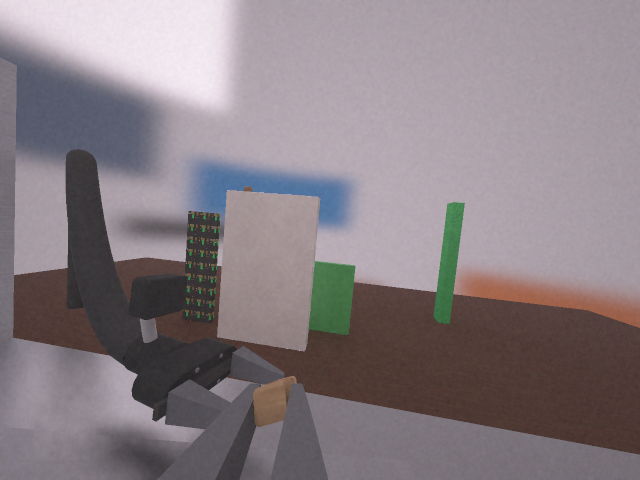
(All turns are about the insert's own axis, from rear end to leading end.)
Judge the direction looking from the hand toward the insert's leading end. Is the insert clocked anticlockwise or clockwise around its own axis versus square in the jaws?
anticlockwise
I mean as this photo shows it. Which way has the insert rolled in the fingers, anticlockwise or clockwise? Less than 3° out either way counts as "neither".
anticlockwise
